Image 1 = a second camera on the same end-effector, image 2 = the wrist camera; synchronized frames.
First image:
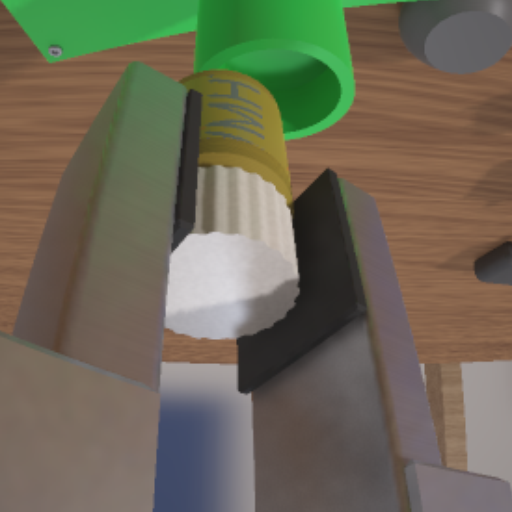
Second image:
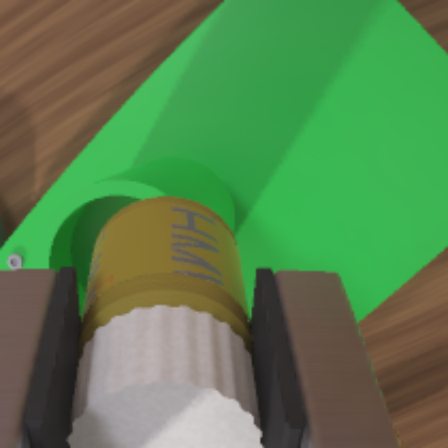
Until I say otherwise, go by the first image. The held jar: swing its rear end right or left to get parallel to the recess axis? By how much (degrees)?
Left, 2°
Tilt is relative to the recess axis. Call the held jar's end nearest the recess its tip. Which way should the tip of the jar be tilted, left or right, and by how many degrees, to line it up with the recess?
Right, 2 degrees
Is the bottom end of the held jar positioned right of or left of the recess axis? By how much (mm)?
Left, 9.9 mm
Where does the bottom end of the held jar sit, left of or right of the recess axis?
Left
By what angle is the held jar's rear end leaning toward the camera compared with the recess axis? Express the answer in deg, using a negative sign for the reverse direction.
21
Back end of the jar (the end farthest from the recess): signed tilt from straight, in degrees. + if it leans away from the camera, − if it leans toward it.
-21°
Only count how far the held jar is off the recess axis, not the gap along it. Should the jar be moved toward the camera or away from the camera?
away from the camera
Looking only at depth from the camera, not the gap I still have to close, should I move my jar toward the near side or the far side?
Toward the far side.
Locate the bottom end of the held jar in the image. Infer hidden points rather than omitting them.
[218, 118]
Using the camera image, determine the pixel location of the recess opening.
[273, 95]
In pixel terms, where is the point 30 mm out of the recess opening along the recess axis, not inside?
[278, 245]
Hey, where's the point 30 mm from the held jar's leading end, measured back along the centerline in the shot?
[216, 239]
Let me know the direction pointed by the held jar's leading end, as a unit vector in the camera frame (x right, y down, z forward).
[0.00, -0.71, 0.71]
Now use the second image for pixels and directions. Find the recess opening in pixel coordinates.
[119, 269]
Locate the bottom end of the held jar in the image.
[166, 254]
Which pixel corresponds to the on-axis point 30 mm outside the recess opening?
[58, 330]
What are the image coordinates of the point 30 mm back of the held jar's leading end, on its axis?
[165, 392]
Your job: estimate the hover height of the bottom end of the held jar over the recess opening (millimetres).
6.4 mm
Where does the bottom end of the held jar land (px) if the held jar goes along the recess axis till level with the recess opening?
[173, 245]
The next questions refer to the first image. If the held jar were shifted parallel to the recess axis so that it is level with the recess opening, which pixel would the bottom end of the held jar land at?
[219, 90]
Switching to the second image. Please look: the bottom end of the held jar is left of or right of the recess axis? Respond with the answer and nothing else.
Right
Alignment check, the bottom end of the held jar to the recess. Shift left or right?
Left
